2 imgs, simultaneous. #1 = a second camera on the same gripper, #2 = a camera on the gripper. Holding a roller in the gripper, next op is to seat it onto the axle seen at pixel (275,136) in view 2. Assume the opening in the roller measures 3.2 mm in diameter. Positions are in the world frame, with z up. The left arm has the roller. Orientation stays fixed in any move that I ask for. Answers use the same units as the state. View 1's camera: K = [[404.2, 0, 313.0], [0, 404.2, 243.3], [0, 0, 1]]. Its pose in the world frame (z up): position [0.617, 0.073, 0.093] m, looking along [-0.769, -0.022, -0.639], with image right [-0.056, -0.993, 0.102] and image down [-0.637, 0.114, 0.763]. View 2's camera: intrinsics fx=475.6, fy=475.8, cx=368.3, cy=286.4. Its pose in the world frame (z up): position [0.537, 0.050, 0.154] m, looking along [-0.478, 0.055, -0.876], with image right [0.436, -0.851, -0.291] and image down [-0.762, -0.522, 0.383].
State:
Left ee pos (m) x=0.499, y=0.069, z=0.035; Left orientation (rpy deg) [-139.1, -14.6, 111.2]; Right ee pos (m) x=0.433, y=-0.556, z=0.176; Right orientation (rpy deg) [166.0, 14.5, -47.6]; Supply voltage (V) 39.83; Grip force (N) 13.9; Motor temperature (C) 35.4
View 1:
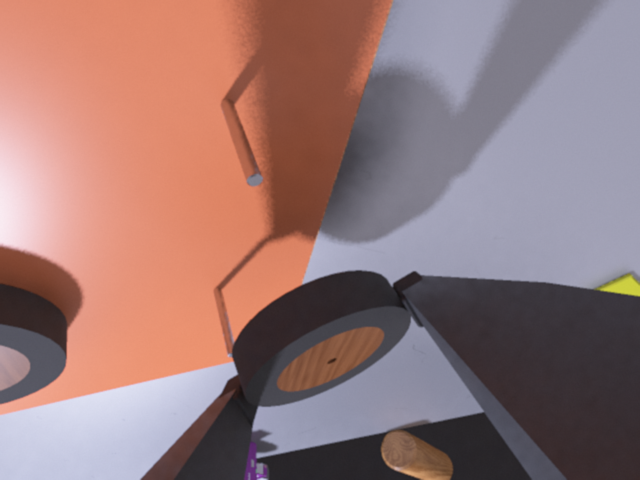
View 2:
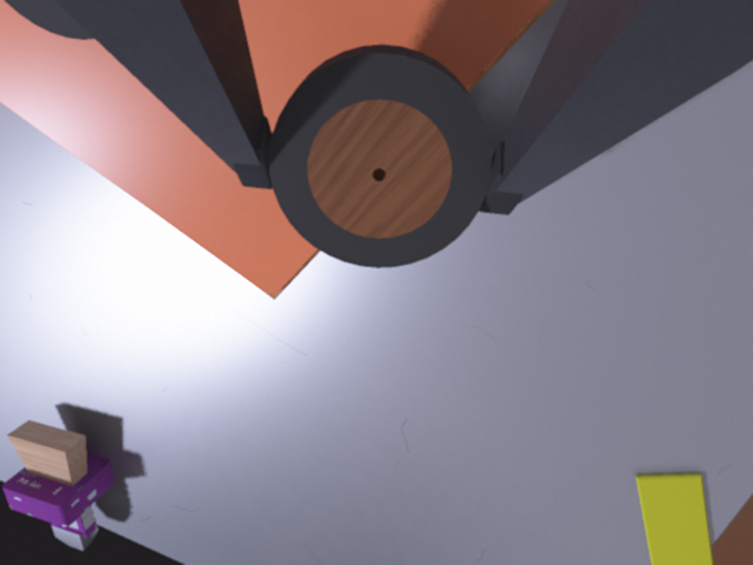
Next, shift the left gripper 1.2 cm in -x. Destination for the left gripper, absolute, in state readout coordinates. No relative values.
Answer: x=0.487, y=0.069, z=0.035

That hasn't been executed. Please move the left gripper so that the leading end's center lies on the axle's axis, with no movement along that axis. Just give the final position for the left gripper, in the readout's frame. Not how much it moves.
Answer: x=0.490, y=0.095, z=0.040
